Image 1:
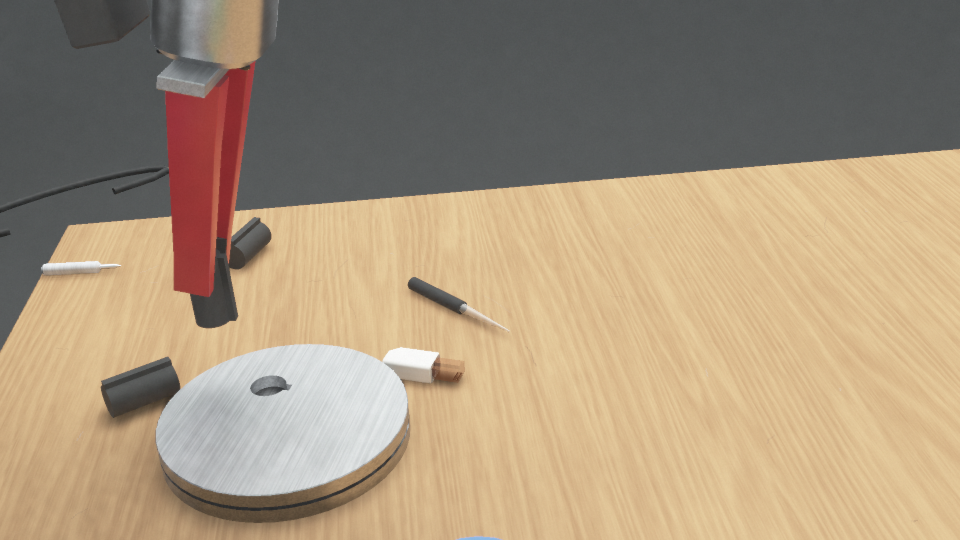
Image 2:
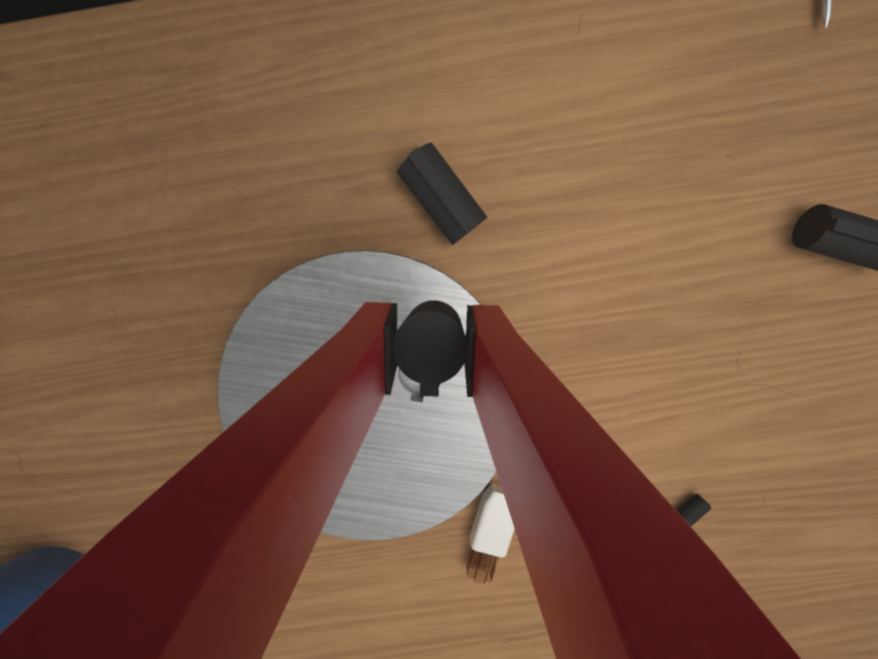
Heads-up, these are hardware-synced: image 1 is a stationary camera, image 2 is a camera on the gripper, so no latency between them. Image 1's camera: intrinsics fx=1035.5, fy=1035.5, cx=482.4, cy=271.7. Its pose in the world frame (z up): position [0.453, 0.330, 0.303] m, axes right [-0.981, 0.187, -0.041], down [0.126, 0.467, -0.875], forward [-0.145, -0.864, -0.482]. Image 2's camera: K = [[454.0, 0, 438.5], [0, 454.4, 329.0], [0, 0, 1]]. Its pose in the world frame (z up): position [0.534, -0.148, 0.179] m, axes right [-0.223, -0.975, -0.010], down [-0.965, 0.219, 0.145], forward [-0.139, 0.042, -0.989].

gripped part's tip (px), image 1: [214, 318]
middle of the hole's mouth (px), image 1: [268, 385]
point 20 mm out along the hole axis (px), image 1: [262, 353]
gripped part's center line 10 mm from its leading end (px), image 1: [210, 302]
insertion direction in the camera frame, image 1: [0.04, 0.88, 0.48]
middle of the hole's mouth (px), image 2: [420, 373]
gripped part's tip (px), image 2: [433, 328]
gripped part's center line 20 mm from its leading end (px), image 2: [432, 337]
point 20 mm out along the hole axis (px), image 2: [418, 386]
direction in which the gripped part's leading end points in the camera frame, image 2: [0.01, -0.14, 0.99]
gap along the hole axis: 37.4 mm
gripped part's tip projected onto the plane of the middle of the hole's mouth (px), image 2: [435, 315]
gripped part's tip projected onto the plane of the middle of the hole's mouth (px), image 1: [225, 379]
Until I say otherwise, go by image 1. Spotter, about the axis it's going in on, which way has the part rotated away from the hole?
Counterclockwise
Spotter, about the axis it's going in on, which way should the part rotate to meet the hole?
Clockwise
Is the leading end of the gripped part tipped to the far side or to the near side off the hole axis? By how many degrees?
0°
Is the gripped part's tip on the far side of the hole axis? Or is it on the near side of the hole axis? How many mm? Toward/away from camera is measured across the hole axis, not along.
13.7 mm to the far side
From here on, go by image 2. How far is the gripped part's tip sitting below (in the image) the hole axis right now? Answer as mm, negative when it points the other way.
-24.0
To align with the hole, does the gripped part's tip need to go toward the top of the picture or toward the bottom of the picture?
down
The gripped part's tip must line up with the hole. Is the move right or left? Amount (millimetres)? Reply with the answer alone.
6.2 mm left
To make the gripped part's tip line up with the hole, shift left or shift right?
left
